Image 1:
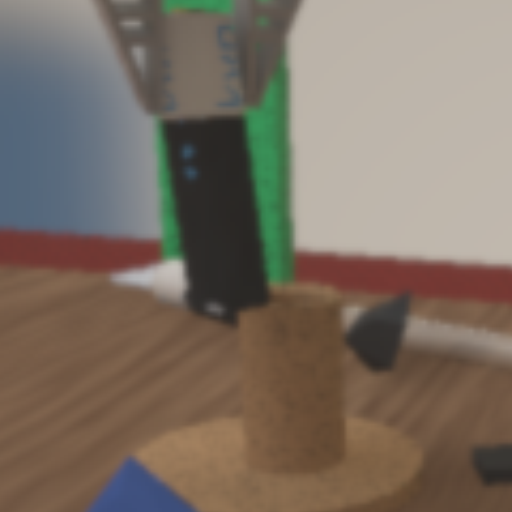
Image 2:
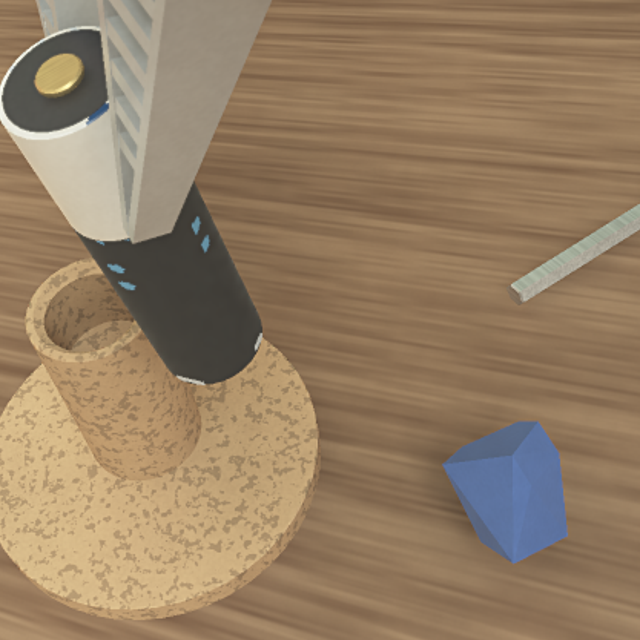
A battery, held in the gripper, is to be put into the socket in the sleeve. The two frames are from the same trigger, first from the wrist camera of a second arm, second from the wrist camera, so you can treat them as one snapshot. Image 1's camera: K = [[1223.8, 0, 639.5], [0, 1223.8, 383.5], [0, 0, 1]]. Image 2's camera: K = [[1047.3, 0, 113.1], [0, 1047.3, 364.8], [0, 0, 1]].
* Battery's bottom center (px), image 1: (231, 307)
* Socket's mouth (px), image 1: (290, 293)
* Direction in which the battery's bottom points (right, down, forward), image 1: [0.07, 0.97, 0.23]
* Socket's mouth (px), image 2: (88, 306)
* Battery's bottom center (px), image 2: (211, 339)
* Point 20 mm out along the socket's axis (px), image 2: (55, 235)
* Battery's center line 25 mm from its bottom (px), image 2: (165, 259)
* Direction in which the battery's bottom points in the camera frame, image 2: [0.36, 0.47, 0.80]
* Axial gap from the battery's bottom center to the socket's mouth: 2.6 mm
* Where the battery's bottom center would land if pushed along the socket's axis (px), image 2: (214, 347)
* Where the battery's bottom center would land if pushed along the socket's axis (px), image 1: (231, 318)
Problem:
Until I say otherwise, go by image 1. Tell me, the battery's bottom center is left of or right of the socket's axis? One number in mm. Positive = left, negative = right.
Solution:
13.8
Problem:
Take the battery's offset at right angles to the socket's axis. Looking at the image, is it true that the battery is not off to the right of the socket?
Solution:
Yes
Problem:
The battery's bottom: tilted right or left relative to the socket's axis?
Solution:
Right
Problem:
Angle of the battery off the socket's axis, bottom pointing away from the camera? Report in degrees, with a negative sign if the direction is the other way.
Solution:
-6
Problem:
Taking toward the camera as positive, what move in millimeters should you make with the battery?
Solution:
-23.7 mm
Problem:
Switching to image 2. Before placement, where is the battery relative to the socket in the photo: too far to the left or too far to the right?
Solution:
It's too far to the right.
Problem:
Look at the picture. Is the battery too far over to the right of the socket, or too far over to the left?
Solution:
right
